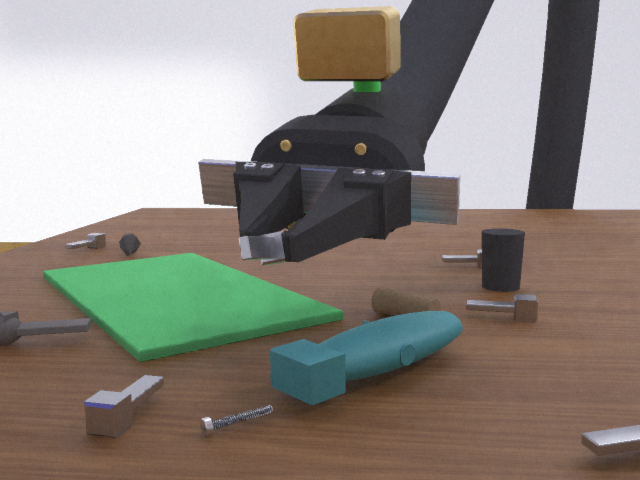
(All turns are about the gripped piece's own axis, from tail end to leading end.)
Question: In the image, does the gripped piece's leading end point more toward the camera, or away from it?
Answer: Toward

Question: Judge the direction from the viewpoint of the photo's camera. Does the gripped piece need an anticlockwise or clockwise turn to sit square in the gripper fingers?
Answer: Clockwise
